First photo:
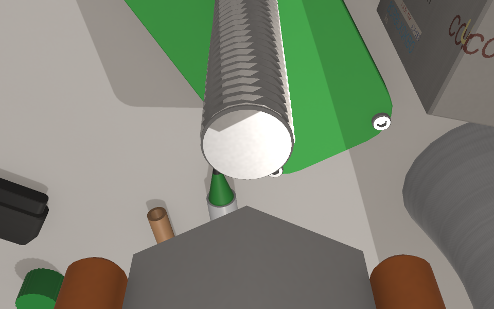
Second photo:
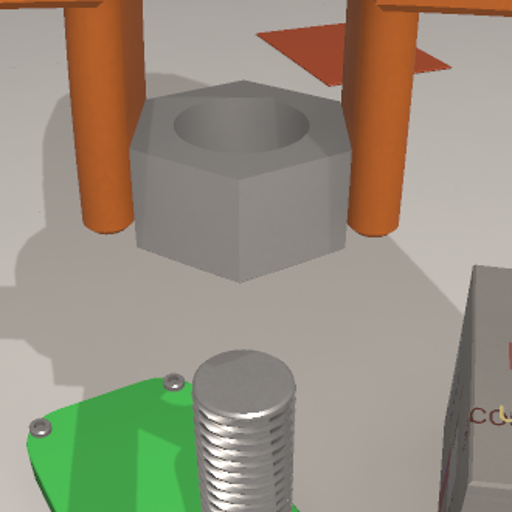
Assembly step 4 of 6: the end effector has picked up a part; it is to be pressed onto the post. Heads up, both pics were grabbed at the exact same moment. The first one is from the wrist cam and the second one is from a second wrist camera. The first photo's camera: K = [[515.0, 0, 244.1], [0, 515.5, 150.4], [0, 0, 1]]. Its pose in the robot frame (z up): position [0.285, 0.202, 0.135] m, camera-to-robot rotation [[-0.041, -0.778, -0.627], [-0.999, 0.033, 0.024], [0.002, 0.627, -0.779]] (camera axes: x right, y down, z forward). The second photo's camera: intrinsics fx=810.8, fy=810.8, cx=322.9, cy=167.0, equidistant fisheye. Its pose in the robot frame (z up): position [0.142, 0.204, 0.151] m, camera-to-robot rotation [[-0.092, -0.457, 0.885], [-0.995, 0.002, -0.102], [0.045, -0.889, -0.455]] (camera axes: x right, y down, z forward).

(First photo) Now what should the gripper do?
It's lined up and straight, so guide it straight on.
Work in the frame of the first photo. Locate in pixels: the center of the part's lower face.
(248, 290)
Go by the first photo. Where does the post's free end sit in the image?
(247, 146)
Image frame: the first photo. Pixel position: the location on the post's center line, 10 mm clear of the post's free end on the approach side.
(247, 188)
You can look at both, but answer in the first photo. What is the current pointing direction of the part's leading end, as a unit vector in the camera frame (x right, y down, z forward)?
[0.00, -0.63, 0.78]
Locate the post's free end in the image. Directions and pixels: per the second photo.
(243, 380)
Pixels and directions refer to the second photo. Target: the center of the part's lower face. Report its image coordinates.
(241, 218)
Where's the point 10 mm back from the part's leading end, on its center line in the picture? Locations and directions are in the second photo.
(241, 149)
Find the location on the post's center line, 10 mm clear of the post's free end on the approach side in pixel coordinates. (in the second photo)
(242, 328)
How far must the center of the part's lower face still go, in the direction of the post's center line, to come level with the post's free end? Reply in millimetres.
28.2 mm
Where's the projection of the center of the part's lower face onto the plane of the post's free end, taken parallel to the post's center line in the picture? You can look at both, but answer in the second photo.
(243, 380)
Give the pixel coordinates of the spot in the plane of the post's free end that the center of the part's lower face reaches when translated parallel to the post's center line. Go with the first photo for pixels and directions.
(247, 146)
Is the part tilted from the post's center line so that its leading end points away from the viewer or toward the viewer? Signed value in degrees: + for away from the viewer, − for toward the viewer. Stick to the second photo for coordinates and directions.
0
